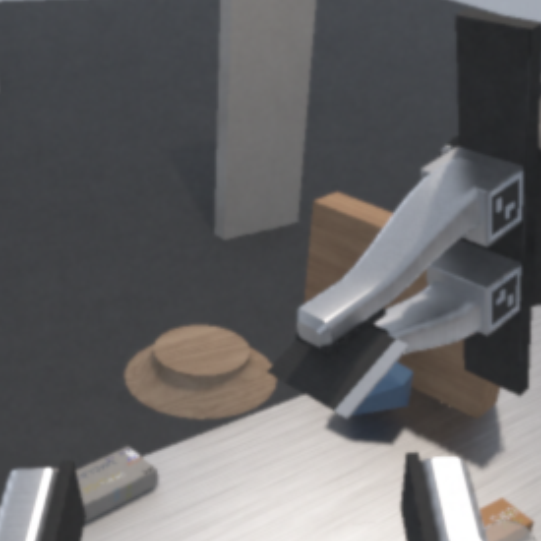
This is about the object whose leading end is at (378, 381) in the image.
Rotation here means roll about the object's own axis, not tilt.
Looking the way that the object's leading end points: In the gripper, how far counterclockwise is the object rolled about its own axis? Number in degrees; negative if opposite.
-17
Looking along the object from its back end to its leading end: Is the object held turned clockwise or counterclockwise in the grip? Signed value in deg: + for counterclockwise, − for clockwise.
-17
